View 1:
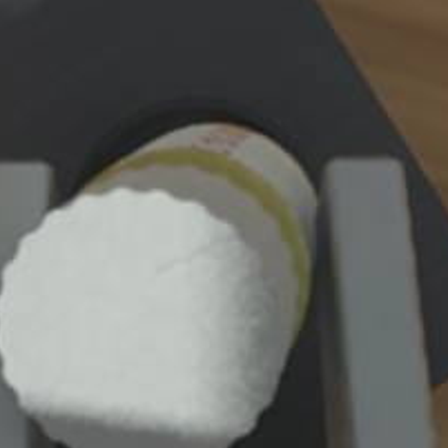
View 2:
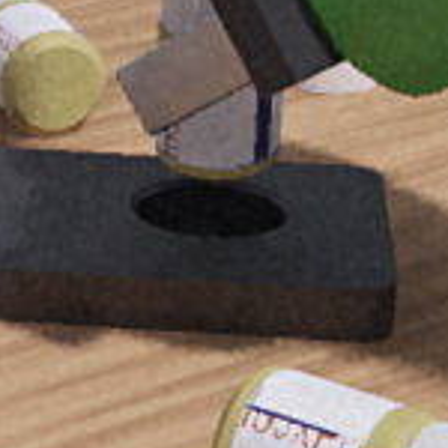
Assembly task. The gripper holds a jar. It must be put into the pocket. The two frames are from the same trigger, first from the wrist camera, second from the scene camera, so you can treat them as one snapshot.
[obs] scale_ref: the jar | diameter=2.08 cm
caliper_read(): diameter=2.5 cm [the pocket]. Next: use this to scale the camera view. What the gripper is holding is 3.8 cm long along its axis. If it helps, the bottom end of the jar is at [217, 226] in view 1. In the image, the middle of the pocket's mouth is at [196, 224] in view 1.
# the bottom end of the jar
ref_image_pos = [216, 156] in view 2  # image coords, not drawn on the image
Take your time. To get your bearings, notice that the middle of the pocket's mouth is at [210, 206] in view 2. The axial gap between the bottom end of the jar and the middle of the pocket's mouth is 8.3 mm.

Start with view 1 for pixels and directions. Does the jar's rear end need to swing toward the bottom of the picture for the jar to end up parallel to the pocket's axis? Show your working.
Leading end at [217, 226]
30 mm back along its center line: [160, 303]
If it were straight, that would be at [228, 269]
The difference has a component of 34.9 px toward the bottom of the picture
At about 13.45 px/mm, that's 34.9 / 13.45 = 2.6 mm
Its rear end leans asin(2.6 / 30) = 5° that way, so its leading end points toward the top of the picture
Answer: no
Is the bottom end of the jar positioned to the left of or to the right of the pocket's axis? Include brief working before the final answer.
Leading end at [217, 226], pocket at [196, 224]
Gap along the axis ≈ 8.3 mm
Pushed straight in, it lands at [215, 217]
Its miss has a component of 19.4 px to the right
Scale that way ≈ 9.36 px/mm
Offset = 19.4 / 9.36 = 2.1 mm
Answer: right
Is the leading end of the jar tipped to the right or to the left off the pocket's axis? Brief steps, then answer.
Leading end at [217, 226]
30 mm back along its center line: [160, 303]
If it were straight, that would be at [228, 269]
The difference has a component of 68.4 px to the left
At about 13.7 px/mm, that's 68.4 / 13.7 = 5.0 mm
Its rear end leans asin(5.0 / 30) = 10° that way, so its leading end points to the right
Answer: right
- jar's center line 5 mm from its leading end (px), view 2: [217, 130]
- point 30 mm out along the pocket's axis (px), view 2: [220, 36]
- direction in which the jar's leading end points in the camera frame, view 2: [0.03, 0.85, 0.53]
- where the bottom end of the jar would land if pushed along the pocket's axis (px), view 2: [214, 202]
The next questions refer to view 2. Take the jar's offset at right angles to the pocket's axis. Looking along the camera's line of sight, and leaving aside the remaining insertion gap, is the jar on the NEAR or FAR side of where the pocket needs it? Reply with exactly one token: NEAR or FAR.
FAR
